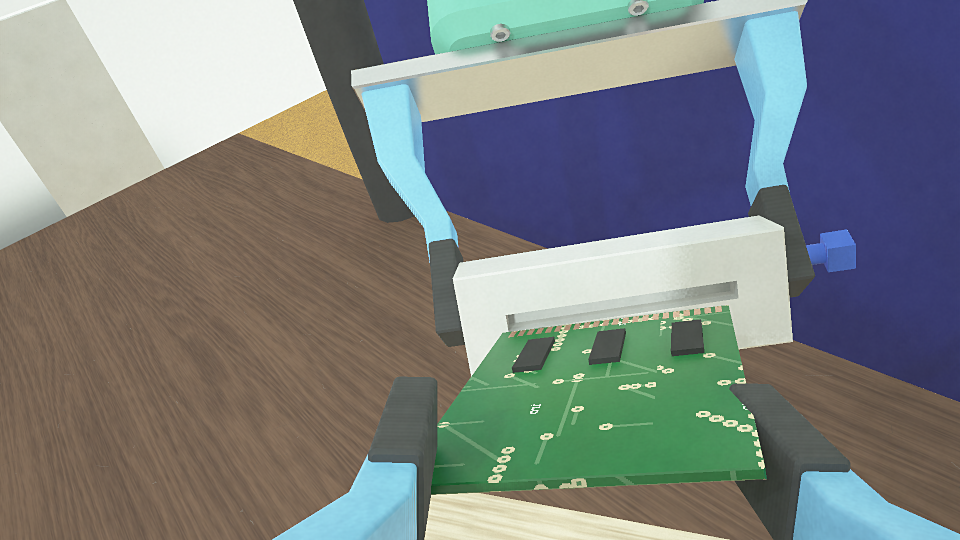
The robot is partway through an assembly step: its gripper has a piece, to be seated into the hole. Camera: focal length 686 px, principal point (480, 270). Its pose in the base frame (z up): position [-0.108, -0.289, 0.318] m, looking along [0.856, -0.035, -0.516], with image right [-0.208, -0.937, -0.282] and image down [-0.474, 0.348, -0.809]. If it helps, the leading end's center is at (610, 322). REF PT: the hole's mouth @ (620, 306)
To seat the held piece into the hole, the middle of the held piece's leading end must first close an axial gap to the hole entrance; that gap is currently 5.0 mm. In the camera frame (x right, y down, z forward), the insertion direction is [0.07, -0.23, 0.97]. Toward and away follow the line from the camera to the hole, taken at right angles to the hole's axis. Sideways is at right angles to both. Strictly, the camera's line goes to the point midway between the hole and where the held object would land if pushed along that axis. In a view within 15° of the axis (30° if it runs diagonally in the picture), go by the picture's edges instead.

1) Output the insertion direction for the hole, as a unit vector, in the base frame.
[0.93, -0.18, -0.33]
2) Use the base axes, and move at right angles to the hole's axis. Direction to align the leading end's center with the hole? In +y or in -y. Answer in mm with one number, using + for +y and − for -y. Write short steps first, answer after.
Move right ≈ 3.2 mm, along [-0.14, -0.98, 0.14]
Move away from the camera ≈ -0.8 mm, along [-0.35, -0.08, -0.93]
y: 3.2 × -0.98 + -0.8 × -0.08 = -3.1 mm
So: -3.1
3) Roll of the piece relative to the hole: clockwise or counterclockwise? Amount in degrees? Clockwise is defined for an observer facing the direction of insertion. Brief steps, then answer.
Across its leading end, its midline runs from (505, 335) to (726, 308)
Matched to the hole, that would run from (504, 331) to (727, 313)
So it's rolled about 3° counterclockwise
So: Counterclockwise, 3°
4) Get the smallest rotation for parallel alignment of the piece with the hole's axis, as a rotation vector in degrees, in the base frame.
[4, -2, 11]
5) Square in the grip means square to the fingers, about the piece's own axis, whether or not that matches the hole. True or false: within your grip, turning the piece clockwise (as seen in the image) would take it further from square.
False
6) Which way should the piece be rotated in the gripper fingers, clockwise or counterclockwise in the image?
Clockwise
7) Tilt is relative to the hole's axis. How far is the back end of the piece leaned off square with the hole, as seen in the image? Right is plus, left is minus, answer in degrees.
-11°
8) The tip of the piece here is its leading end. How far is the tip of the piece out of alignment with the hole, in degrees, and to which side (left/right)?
11 degrees, right
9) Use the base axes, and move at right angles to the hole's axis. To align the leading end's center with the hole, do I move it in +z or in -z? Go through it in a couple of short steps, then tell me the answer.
Move right ≈ 3.2 mm, along [-0.14, -0.98, 0.14]
Move away from the camera ≈ -0.8 mm, along [-0.35, -0.08, -0.93]
z: 3.2 × 0.14 + -0.8 × -0.93 = 1.2 mm
So: +z
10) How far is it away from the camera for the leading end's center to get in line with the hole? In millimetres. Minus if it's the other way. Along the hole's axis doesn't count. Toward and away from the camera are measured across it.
-0.8
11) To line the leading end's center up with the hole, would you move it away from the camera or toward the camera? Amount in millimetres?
Toward, 0.8 mm
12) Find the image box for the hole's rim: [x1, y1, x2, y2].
[505, 280, 738, 332]
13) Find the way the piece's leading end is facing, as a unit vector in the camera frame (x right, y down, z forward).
[0.27, -0.25, 0.93]
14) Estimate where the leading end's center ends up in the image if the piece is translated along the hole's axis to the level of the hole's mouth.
(607, 315)
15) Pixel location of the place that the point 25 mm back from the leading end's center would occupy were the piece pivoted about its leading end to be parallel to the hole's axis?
(627, 367)
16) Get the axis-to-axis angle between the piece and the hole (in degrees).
12°
